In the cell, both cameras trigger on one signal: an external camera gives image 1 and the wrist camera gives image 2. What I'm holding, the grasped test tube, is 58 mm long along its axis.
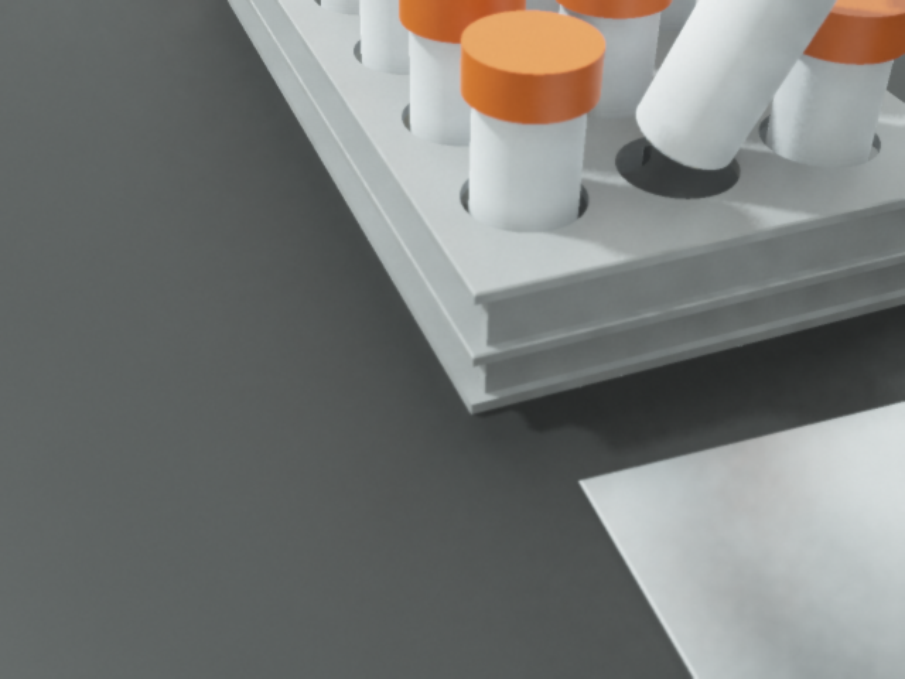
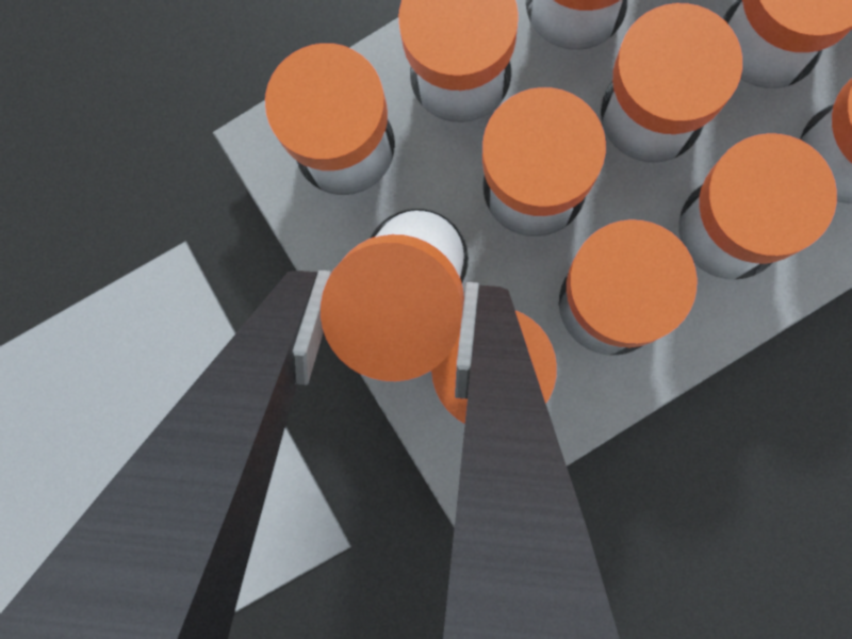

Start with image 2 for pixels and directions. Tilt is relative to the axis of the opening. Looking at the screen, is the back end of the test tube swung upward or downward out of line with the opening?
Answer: downward
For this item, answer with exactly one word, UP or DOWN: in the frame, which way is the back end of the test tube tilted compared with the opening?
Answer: DOWN
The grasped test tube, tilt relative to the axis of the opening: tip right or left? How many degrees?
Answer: 2° right
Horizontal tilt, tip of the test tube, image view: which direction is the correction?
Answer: Left
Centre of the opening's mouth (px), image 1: (677,165)
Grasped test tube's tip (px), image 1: (682,137)
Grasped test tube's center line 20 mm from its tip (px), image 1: (732,56)
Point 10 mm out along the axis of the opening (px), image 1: (683,121)
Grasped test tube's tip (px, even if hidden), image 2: (418,255)
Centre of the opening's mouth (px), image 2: (416,259)
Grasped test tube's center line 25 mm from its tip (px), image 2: (408,276)
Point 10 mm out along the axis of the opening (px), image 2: (413,251)
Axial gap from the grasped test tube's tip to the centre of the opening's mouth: 6 mm
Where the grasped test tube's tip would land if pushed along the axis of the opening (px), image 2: (420,259)
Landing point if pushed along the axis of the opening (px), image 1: (678,163)
